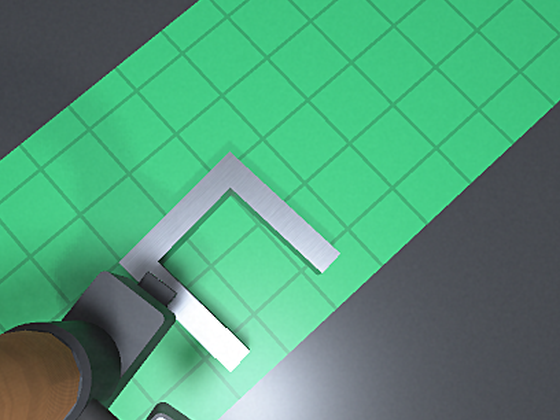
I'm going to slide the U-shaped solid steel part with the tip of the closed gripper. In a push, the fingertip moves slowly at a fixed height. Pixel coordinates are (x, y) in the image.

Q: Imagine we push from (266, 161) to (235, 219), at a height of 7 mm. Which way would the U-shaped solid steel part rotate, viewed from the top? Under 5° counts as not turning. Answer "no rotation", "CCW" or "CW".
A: no rotation
